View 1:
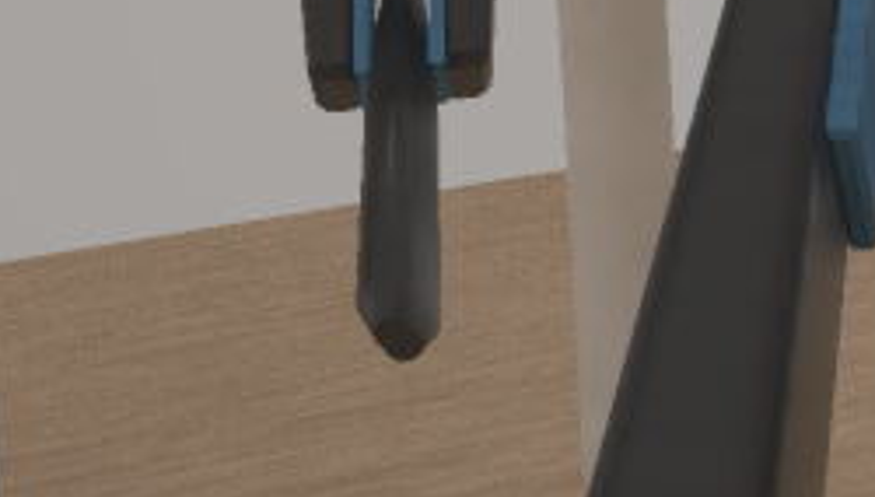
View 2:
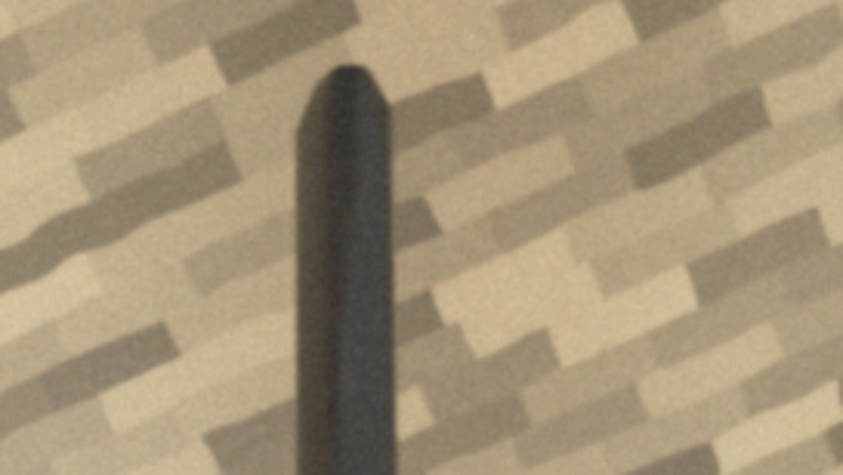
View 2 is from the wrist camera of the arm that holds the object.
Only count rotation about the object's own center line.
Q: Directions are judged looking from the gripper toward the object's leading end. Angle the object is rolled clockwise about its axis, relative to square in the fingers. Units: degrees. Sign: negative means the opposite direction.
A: +27

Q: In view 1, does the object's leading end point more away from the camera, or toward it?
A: toward

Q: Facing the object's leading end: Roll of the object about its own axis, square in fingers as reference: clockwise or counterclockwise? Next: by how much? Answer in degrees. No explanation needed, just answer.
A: counterclockwise, 27 deg
